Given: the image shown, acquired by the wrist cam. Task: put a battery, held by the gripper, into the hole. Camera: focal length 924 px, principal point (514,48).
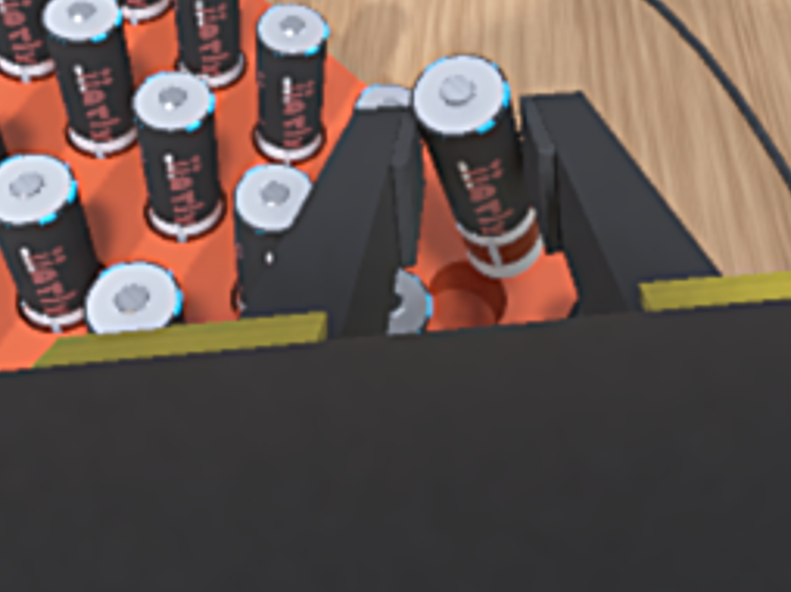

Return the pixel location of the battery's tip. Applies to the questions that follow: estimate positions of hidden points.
(505,241)
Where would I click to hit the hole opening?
(467,297)
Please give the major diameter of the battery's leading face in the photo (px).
77
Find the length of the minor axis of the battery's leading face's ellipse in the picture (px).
71
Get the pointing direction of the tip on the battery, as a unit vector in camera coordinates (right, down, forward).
[0.12, 0.59, 0.80]
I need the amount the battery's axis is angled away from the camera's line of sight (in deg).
26
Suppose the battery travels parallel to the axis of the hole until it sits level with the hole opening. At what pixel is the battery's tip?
(479,312)
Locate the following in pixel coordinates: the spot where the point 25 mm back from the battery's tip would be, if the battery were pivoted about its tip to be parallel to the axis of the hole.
(532,165)
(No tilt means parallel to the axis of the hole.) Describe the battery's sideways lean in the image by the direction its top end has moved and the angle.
Left, 16°
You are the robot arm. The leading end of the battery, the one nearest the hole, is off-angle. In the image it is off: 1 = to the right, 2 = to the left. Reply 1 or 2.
1
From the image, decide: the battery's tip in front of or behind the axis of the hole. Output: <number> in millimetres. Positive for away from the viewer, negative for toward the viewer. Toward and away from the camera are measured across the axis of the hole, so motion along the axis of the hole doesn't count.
-2
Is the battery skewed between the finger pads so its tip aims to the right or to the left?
right
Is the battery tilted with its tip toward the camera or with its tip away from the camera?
It's tilted 11° with its tip away from the camera.
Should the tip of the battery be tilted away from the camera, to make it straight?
No
